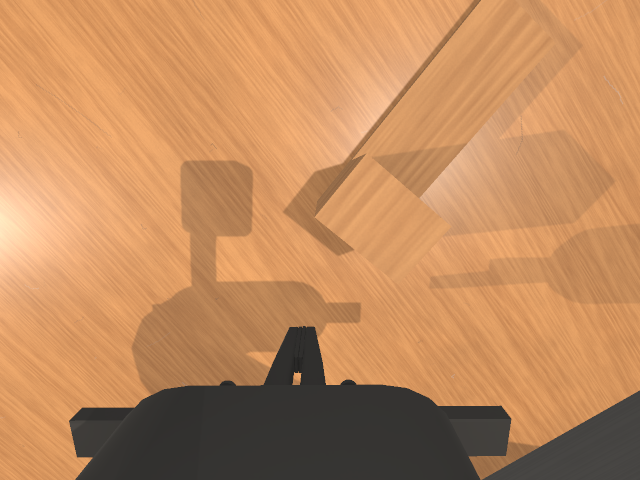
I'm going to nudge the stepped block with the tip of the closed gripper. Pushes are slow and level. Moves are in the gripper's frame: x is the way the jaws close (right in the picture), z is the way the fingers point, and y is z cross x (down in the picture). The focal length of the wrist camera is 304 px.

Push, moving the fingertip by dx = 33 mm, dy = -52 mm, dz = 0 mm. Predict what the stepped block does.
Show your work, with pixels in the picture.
The push goes from (302, 333) to (374, 226).
In the picture, it goes mostly up.
The center of mass is at (402, 164). Projected to the push's height, it's at (418, 162).
The push's line passes through the center of mass.
Pushing up, through the center of mass, slides it with almost no turn.
Answer: It slides along with almost no turn.

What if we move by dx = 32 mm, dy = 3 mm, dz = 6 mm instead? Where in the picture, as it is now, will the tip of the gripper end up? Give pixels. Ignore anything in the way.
(366, 330)

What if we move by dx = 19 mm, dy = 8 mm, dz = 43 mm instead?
(336, 310)

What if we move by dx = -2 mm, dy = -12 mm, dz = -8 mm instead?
(295, 319)

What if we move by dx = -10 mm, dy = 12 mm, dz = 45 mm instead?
(291, 313)

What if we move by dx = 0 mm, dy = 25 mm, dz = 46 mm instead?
(307, 331)

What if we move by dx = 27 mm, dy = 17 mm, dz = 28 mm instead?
(352, 334)

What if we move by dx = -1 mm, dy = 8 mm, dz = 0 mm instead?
(301, 347)
